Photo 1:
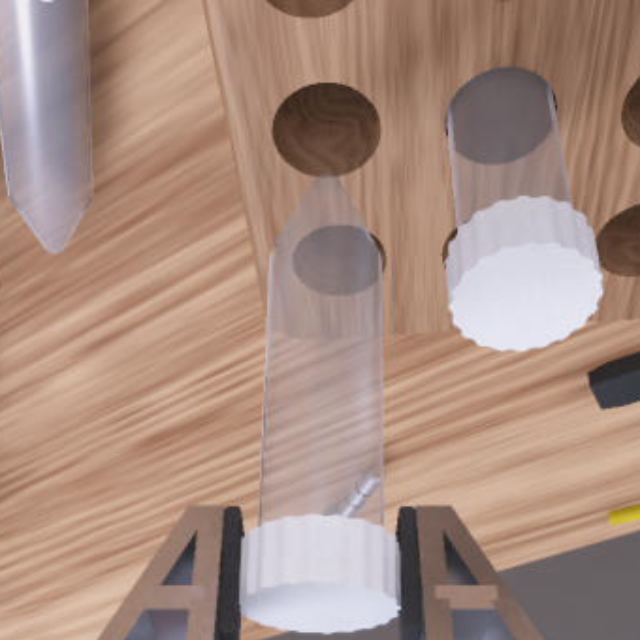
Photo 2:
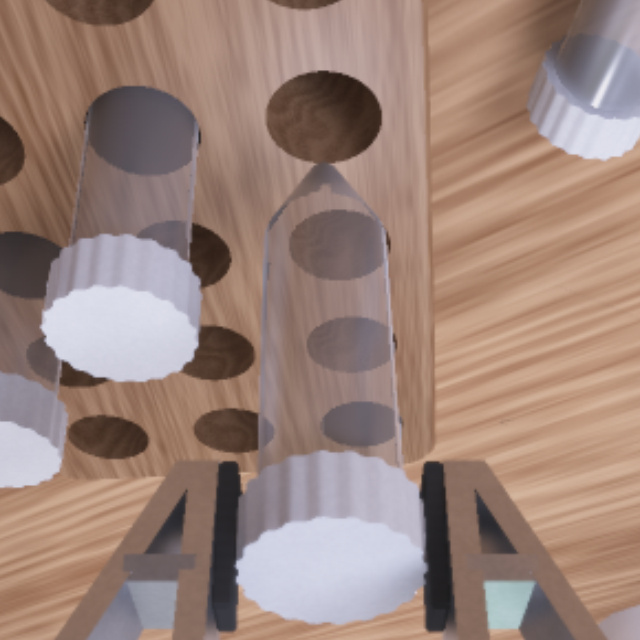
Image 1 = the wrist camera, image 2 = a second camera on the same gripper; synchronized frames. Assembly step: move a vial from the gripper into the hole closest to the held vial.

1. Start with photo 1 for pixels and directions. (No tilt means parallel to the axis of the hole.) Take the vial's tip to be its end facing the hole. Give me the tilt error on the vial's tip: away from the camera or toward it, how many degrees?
Toward the camera, 8°
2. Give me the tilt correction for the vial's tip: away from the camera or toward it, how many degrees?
Away from the camera, 8°
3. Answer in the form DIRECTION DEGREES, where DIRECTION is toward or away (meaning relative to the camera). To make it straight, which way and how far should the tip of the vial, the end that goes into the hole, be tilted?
away 8
